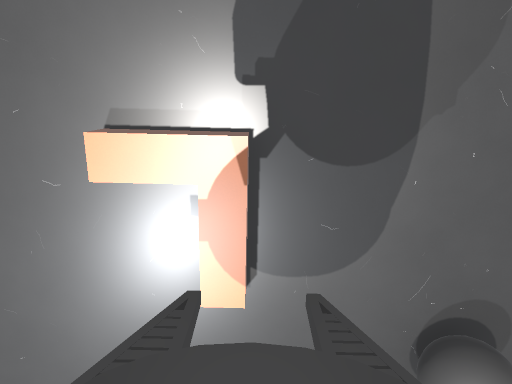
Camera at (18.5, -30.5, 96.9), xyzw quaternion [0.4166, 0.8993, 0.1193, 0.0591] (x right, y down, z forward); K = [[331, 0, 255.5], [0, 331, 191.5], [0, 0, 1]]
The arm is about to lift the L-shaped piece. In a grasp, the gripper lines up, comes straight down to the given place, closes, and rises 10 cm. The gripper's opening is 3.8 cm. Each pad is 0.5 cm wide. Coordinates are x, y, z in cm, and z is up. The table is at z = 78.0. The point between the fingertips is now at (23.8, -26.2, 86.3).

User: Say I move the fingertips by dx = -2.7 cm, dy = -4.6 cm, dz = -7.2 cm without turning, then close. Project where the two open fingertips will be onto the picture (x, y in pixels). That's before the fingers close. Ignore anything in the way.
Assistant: (186, 135) and (258, 137)

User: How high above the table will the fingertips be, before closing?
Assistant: 1.1 cm

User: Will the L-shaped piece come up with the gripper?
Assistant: No

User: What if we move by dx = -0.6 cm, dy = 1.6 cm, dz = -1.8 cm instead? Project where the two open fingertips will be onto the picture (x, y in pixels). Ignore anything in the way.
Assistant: (247, 284) and (338, 286)

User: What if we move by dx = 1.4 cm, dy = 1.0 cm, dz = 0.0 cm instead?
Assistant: (199, 336) and (300, 339)

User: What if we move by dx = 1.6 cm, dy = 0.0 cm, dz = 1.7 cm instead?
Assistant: (160, 359) and (278, 362)

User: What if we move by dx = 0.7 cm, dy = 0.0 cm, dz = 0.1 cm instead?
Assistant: (189, 310) and (293, 313)
